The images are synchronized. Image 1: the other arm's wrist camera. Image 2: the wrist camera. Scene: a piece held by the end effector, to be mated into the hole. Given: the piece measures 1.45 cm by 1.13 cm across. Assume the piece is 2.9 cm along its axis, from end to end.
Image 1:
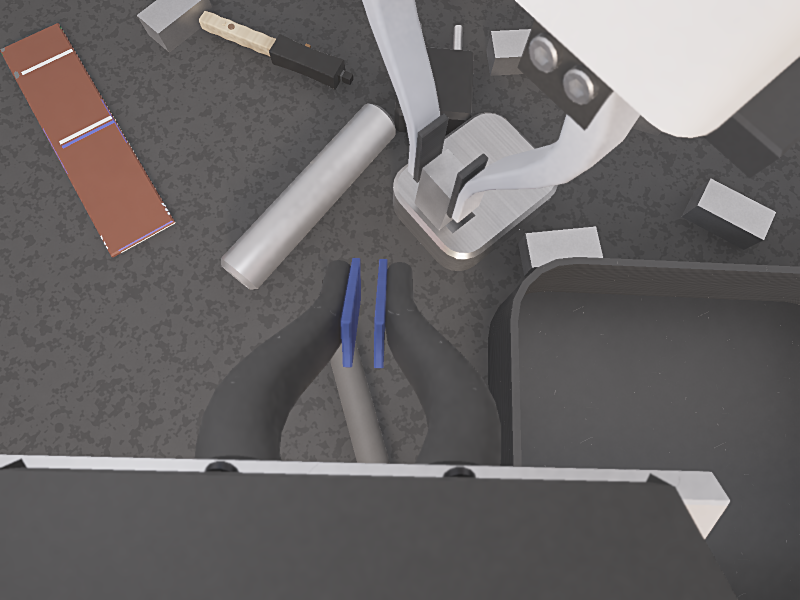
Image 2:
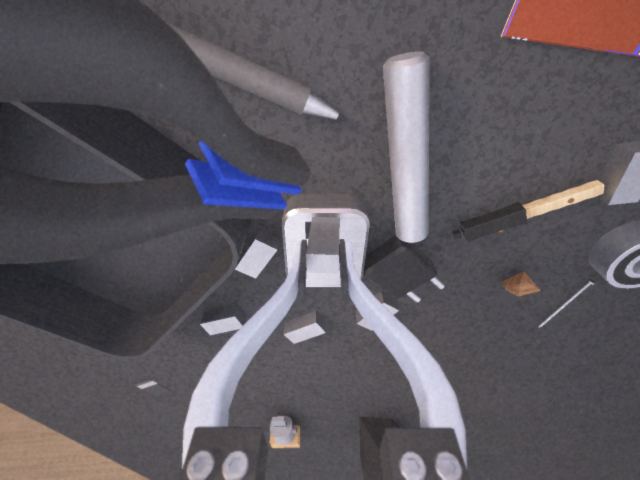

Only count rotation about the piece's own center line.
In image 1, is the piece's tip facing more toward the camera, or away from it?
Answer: Away
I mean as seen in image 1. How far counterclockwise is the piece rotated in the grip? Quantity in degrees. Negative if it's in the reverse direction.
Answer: 0
